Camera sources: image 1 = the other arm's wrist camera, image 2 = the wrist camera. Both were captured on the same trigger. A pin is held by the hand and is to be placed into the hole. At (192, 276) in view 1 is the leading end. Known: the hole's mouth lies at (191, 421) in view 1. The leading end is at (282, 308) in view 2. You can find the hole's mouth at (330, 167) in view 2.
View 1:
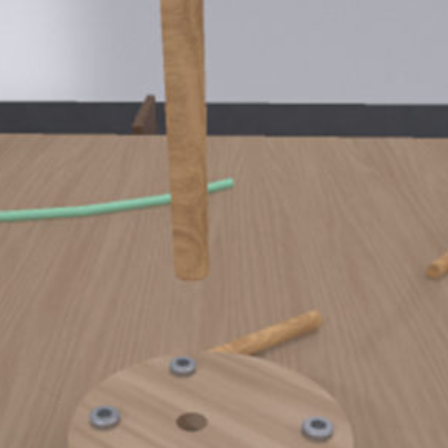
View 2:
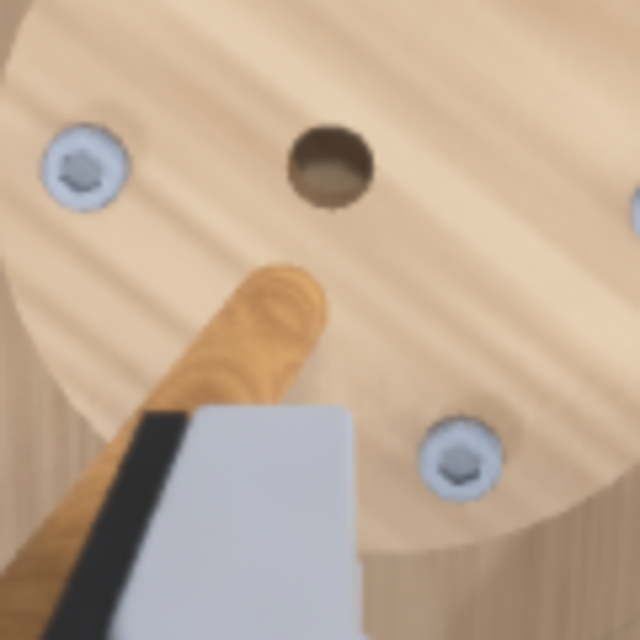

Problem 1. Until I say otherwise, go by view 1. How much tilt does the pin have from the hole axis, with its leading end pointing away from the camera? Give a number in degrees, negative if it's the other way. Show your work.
If it were straight, the pin would be seen about 65° from end-on
It's seen about 72° from end-on
Its rear end leans 72 - 65 = 7° further from the camera, so its leading end points nearer to the camera
Answer: -7
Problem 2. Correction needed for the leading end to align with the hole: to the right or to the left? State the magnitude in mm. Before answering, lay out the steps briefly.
Leading end at (192, 276), hole at (191, 421)
Gap along the axis ≈ 34.0 mm
Pushed straight in, it lands at (191, 421)
Its miss has a component of 0.6 px to the left
Scale that way ≈ 4.47 px/mm
Offset = 0.6 / 4.47 = 0.1 mm
Answer: 0.1 mm right
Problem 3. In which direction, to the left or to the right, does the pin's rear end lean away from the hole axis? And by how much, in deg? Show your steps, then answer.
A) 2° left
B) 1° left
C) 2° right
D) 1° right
Leading end at (192, 276)
30 mm back along its center line: (184, 83)
If it were straight, that would be at (193, 86)
The difference has a component of 8.7 px to the left
At about 6.54 px/mm, that's 8.7 / 6.54 = 1.3 mm
Its rear end leans asin(1.3 / 30) = 2° that way, so its leading end points to the right
Answer: A
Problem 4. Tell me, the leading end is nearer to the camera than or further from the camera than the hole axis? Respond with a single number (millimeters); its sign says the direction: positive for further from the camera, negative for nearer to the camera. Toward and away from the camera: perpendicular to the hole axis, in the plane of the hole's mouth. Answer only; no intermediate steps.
0.1
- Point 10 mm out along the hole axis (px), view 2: (318, 203)
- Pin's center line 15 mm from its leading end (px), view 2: (243, 362)
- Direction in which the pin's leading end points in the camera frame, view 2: [0.05, -0.05, 1.00]
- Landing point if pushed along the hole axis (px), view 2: (329, 166)
